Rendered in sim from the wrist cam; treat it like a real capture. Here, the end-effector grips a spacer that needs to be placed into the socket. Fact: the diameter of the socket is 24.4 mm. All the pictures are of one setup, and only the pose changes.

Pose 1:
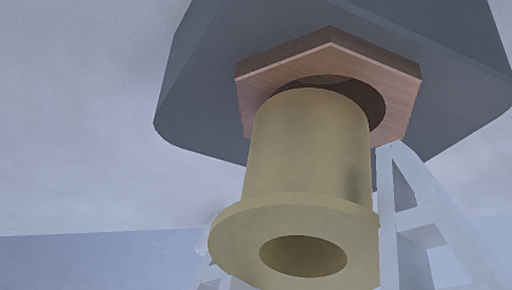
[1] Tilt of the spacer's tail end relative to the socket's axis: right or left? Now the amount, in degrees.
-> Left, 3°
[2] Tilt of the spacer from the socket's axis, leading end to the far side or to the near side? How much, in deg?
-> Far side, 8°
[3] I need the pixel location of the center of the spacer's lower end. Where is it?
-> (310, 128)
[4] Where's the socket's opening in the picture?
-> (325, 112)

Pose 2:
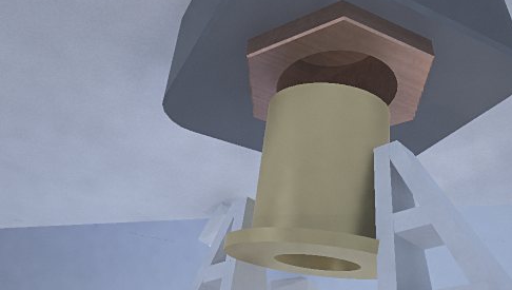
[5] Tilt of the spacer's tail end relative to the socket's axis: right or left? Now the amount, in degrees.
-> Left, 6°
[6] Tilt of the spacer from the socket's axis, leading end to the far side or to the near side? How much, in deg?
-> Near side, 9°
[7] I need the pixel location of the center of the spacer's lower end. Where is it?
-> (328, 112)
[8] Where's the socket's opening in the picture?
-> (336, 91)

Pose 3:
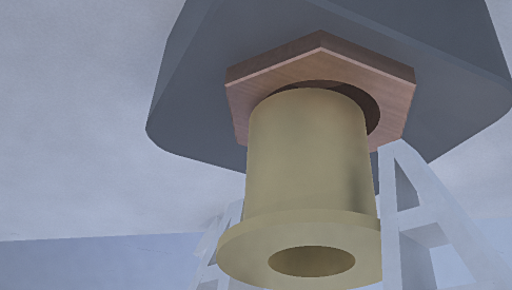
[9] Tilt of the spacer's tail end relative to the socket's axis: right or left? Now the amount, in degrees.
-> Right, 2°
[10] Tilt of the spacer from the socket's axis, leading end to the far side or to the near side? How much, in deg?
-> Far side, 1°
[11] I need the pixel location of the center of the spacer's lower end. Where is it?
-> (306, 124)
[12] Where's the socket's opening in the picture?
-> (318, 118)

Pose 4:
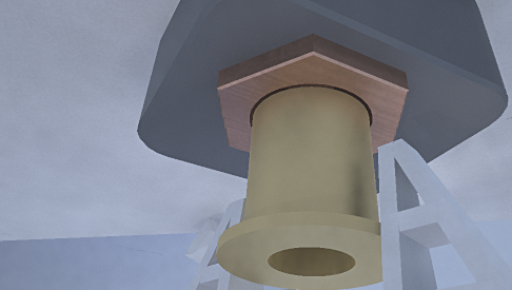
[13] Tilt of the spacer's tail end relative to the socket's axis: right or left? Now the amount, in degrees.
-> 0°
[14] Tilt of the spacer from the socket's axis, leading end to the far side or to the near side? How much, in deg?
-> 0°
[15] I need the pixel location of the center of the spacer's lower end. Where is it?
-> (310, 122)
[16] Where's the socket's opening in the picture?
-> (310, 122)

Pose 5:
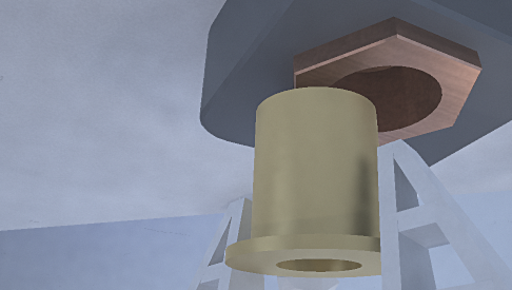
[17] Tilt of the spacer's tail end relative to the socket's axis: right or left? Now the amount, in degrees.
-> Left, 3°
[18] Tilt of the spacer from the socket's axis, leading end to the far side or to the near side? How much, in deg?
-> Near side, 7°
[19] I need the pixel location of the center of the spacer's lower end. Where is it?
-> (315, 115)
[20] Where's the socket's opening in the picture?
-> (380, 102)

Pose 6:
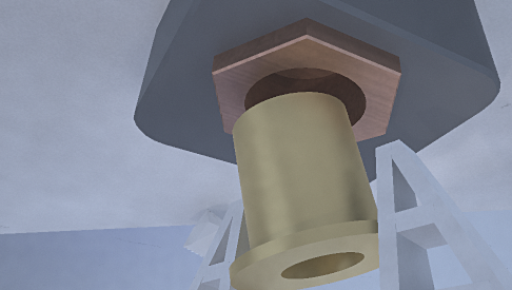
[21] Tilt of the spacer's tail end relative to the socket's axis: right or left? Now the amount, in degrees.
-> Right, 12°
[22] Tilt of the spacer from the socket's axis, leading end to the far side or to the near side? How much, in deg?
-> Near side, 4°
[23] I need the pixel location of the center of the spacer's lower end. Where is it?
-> (290, 125)
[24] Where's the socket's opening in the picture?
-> (305, 107)

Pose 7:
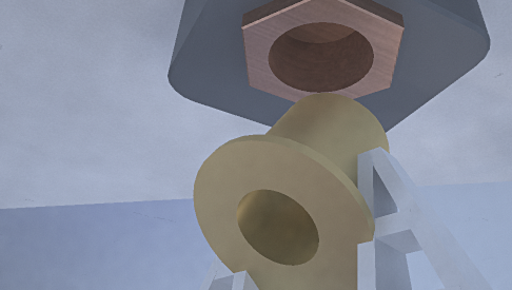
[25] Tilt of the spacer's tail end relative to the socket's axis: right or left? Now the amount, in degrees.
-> Left, 20°
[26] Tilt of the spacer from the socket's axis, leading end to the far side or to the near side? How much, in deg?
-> Far side, 28°
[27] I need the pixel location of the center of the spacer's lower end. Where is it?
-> (333, 144)
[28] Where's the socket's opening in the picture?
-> (320, 60)

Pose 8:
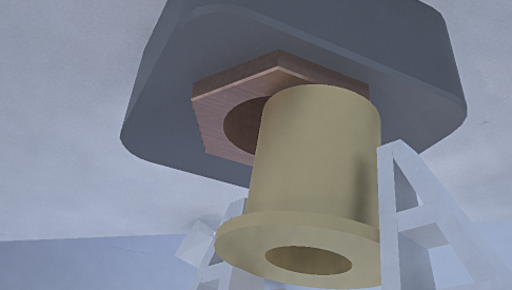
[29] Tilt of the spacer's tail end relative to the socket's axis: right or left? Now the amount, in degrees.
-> Left, 5°
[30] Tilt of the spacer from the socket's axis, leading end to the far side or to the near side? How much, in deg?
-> Near side, 1°
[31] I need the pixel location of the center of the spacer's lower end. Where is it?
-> (320, 120)
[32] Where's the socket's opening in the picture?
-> (280, 130)
